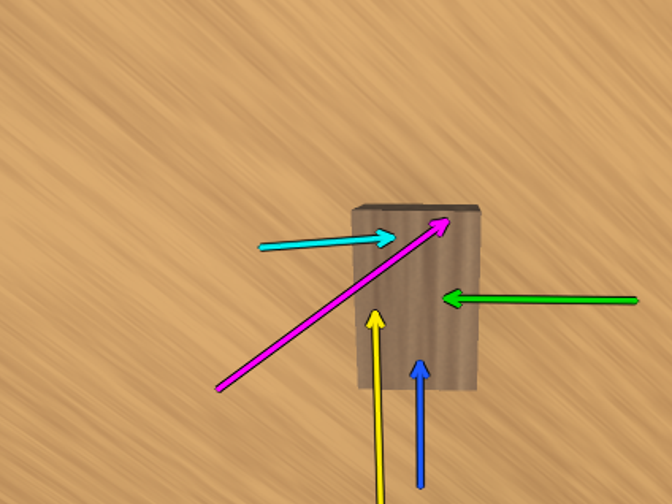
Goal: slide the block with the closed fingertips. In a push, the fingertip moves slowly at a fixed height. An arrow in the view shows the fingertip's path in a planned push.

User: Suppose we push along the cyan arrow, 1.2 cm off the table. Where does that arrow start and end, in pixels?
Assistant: From (261, 247) to (391, 237)

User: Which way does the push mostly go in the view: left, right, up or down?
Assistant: right

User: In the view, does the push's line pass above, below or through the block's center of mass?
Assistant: Above it

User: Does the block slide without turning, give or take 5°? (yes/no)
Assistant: no
